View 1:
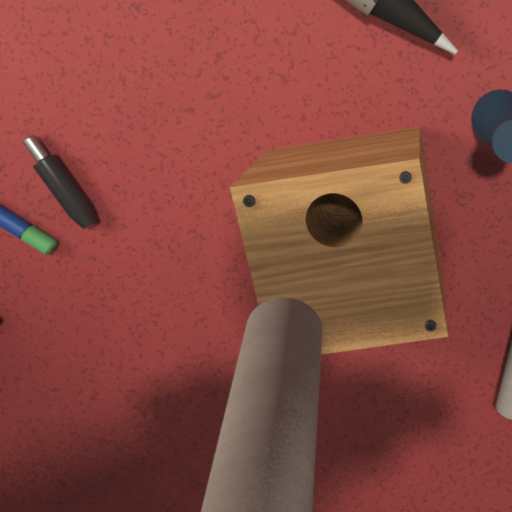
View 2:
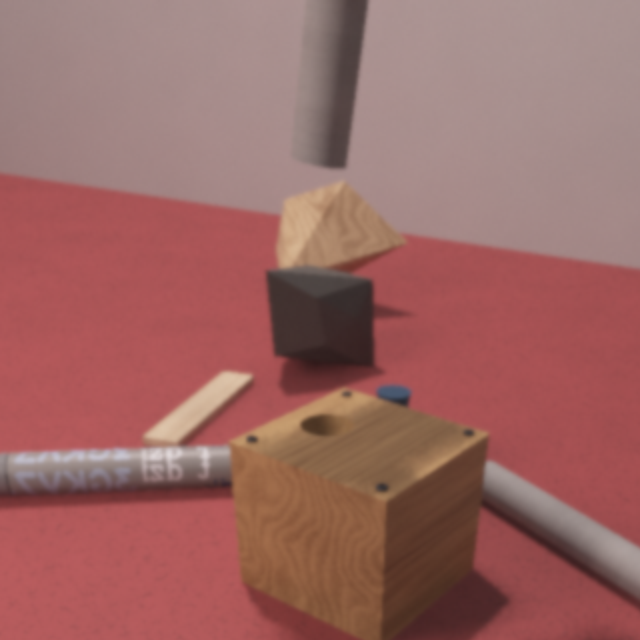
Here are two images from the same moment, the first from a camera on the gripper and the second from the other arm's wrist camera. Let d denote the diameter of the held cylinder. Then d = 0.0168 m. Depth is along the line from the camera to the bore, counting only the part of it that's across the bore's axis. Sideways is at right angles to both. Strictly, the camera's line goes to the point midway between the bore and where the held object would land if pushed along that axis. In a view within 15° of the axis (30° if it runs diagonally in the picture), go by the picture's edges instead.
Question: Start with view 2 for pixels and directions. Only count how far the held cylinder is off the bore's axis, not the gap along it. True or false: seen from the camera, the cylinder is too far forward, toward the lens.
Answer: False
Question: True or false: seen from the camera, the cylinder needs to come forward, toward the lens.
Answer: True
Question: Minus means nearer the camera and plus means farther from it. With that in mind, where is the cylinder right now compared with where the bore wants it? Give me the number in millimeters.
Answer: +0.9 mm
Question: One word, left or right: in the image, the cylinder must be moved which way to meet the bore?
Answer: right
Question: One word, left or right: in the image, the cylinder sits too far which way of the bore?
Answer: left
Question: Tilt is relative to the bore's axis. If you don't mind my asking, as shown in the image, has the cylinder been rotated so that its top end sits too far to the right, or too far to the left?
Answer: Its top end sits 8° too far to the right.
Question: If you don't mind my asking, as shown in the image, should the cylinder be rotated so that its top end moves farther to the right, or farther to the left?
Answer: Its top end should move 8° farther to the left.
